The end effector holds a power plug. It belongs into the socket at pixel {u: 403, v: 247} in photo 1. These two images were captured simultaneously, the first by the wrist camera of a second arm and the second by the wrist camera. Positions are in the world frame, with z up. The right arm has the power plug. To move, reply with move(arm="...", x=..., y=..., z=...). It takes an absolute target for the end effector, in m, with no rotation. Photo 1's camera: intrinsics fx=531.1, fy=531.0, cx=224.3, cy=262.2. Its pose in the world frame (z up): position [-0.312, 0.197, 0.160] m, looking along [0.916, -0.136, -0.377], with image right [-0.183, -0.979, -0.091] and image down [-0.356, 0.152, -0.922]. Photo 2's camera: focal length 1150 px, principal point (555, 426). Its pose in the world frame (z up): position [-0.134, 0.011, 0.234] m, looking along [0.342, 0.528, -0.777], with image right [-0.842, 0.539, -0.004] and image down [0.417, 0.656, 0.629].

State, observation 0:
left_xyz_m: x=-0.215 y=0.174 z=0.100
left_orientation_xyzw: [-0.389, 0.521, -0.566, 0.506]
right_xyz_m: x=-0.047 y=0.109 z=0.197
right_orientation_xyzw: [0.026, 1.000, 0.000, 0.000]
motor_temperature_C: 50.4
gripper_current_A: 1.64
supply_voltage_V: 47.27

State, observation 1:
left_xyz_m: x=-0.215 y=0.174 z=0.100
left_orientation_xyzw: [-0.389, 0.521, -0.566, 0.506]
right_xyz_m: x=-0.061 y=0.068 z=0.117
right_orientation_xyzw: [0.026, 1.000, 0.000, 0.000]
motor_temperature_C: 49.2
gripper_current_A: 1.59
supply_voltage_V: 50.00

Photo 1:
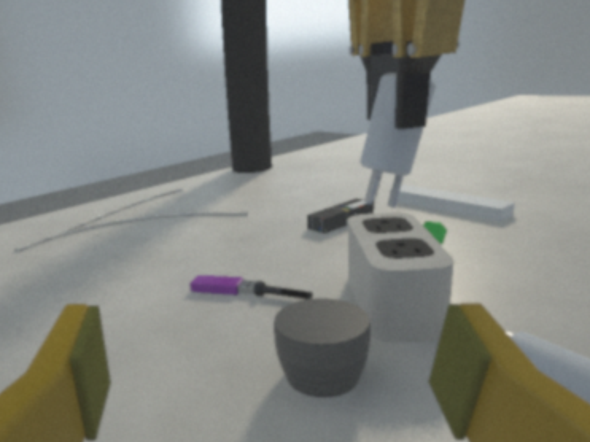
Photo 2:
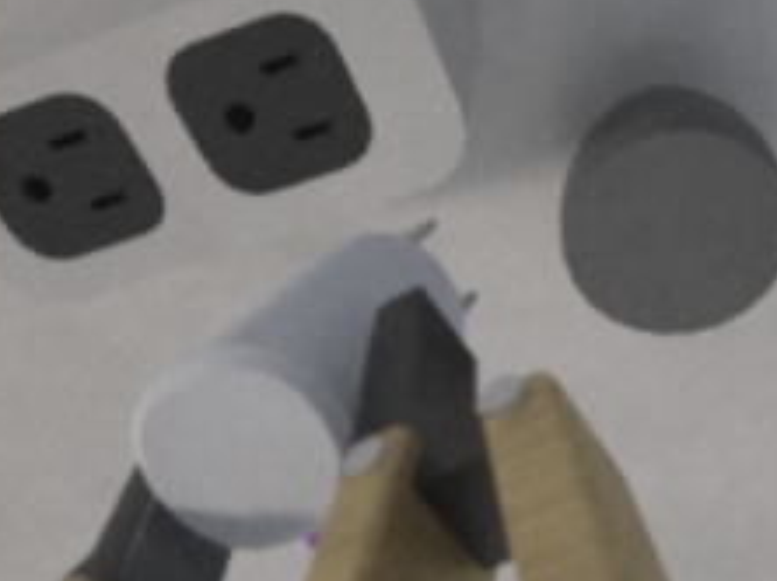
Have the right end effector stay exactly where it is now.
move(arm="right", x=-0.061, y=0.068, z=0.117)

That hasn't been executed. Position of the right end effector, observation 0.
x=-0.047 y=0.109 z=0.197

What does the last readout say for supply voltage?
50.00 V
